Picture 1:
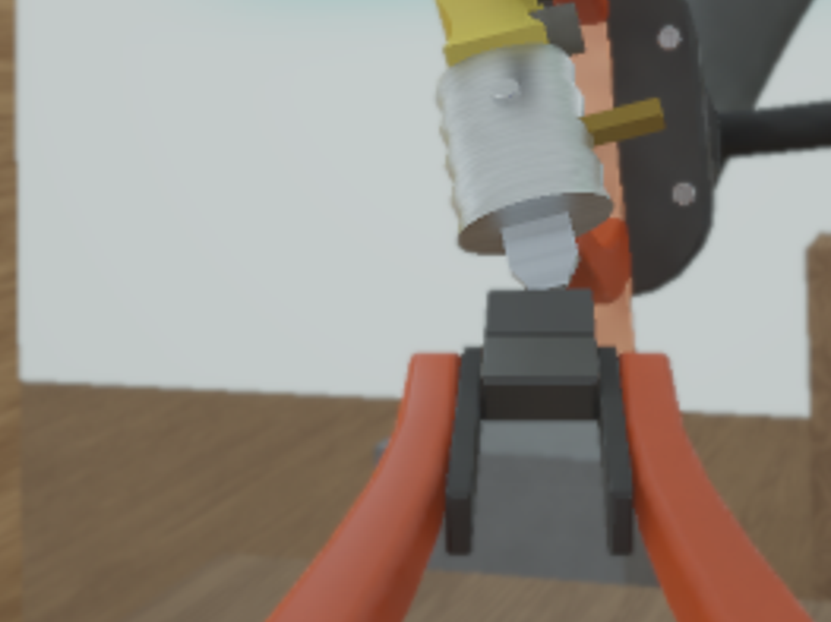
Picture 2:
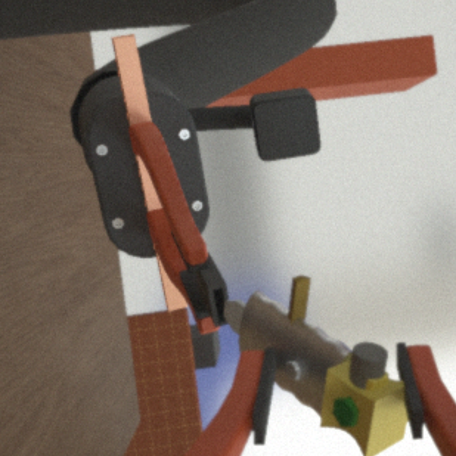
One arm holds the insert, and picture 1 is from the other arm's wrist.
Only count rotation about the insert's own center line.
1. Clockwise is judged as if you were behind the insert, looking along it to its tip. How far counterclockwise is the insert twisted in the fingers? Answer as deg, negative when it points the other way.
-13
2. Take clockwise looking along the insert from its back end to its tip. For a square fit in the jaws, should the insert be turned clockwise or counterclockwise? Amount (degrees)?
counterclockwise, 13 degrees
